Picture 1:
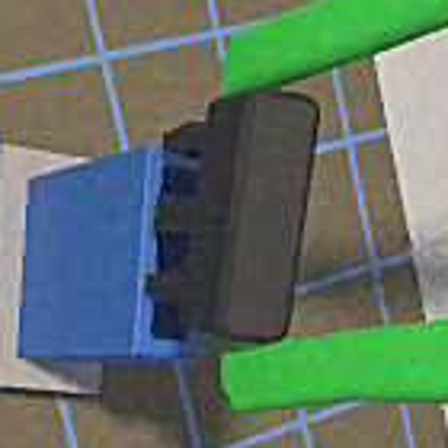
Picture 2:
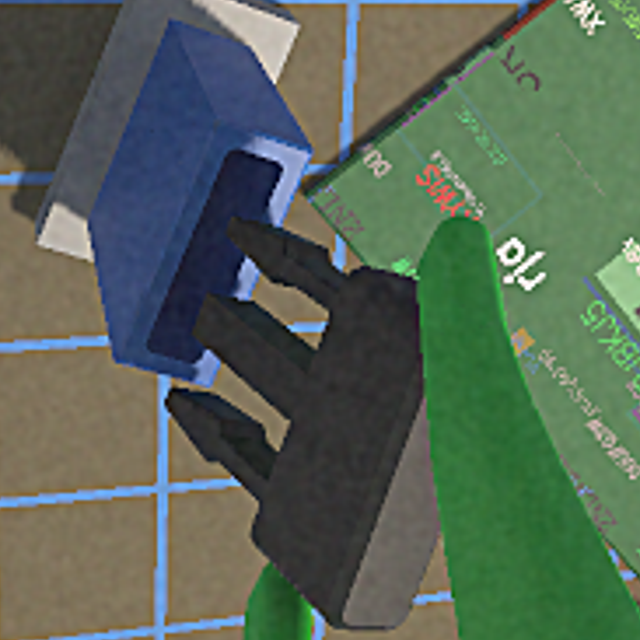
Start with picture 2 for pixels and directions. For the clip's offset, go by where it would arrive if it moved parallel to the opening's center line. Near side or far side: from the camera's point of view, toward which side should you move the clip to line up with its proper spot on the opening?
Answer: Near side

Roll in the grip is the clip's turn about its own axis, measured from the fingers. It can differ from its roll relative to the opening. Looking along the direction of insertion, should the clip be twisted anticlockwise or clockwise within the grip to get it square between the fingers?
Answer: anticlockwise

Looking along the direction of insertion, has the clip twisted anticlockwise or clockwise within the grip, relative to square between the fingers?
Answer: clockwise

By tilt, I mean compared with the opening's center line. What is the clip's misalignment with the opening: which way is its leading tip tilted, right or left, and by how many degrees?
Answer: Left, 17 degrees

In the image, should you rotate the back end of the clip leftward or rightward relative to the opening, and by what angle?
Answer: Leftward, 17°
